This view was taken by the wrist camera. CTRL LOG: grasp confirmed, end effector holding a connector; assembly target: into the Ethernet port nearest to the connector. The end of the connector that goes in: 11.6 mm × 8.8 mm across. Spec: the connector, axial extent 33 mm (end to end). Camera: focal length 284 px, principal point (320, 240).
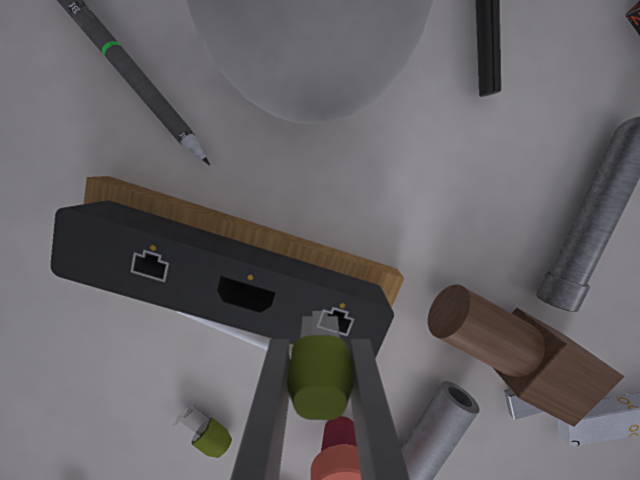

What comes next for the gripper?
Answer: Turn the connector 18° clockwise, as seen from its rear end. Move the connector 5.8 mm right and 9.8 mm away from the camera. Then slide it straight in.
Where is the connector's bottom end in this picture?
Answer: (320, 325)
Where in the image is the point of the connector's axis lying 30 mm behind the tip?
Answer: (320, 393)
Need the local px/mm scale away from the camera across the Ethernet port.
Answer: 2.2
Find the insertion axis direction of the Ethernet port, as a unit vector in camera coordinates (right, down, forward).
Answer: [0.00, -0.26, 0.97]
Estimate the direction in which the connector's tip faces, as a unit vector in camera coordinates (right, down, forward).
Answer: [0.00, -0.26, 0.97]
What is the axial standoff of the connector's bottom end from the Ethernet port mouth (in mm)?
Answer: 17.0 mm
